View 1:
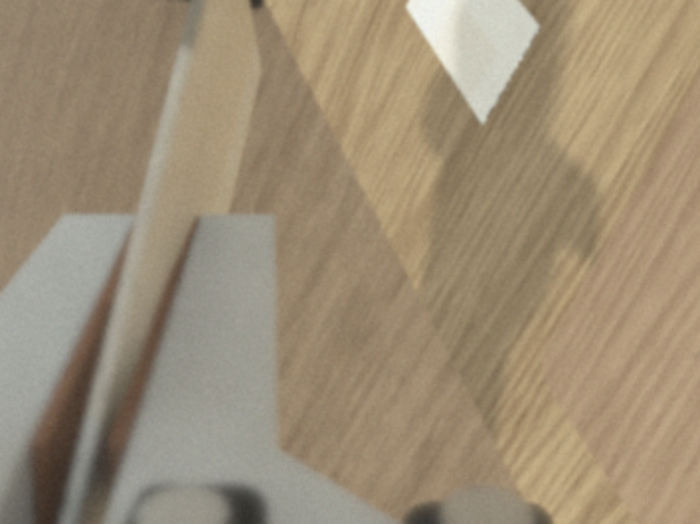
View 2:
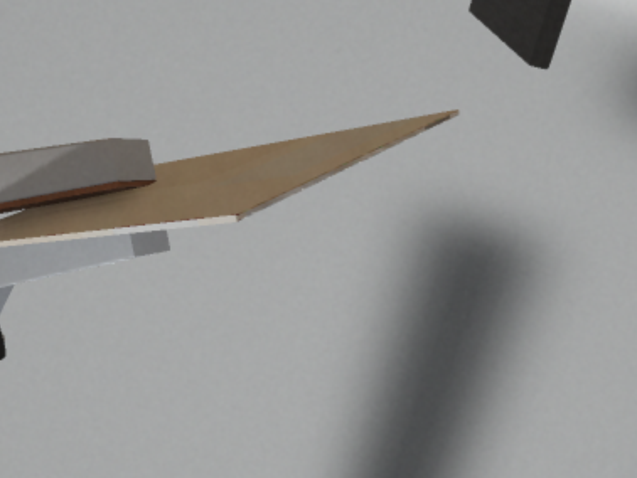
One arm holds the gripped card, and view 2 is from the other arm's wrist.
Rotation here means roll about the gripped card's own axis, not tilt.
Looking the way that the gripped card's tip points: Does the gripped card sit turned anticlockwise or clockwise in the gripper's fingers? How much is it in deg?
Clockwise, 12.2°
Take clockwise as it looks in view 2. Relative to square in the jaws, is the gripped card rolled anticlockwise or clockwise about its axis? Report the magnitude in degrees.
Anticlockwise, 12.2°
